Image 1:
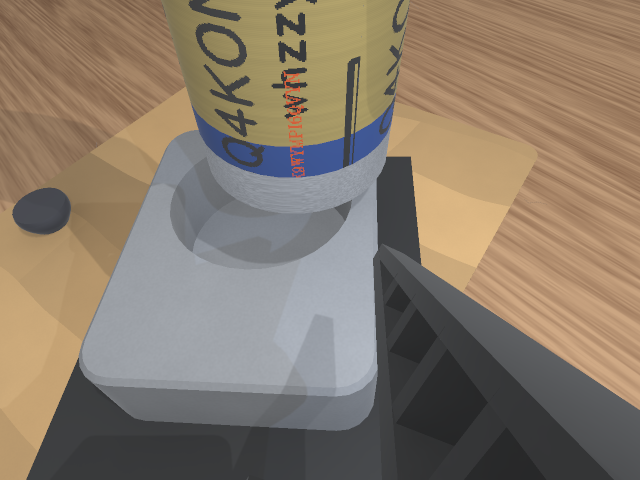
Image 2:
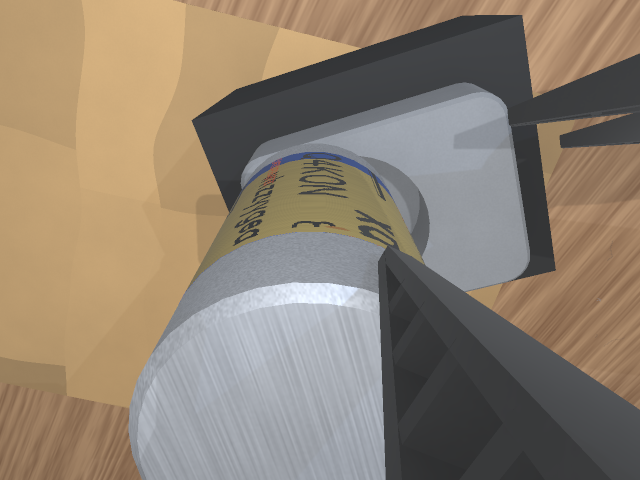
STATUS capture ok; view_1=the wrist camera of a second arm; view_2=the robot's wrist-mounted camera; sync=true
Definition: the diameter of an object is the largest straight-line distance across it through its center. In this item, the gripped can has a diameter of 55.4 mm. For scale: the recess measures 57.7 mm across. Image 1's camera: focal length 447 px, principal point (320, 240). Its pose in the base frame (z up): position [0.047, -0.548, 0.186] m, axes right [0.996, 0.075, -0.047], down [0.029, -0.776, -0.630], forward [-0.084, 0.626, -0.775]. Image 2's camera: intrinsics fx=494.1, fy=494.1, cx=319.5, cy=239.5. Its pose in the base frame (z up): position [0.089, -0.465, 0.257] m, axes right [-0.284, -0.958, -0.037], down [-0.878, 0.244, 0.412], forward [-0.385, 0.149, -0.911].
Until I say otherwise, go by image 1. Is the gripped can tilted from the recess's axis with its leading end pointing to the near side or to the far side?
far side

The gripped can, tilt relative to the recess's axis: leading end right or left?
left

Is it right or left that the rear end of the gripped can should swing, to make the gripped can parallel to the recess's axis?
left

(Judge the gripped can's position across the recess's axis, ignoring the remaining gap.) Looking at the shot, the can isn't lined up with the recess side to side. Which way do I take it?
Left

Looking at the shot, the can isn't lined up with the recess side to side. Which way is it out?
Right

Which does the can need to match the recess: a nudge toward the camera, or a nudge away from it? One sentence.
It needs a nudge toward the camera.

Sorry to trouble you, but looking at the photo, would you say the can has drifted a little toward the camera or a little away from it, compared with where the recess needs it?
away
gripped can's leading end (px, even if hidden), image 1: (297, 149)
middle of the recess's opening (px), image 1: (261, 195)
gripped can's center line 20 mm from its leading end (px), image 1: (294, 95)
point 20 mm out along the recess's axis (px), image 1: (250, 145)
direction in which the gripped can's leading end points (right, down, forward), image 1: [0.01, 0.59, 0.81]
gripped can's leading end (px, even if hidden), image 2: (315, 220)
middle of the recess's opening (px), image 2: (352, 230)
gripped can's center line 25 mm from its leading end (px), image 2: (314, 247)
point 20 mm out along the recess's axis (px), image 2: (353, 254)
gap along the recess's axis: 0.010 m
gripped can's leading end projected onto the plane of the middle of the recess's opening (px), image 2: (316, 210)
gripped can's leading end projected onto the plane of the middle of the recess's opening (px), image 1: (300, 172)
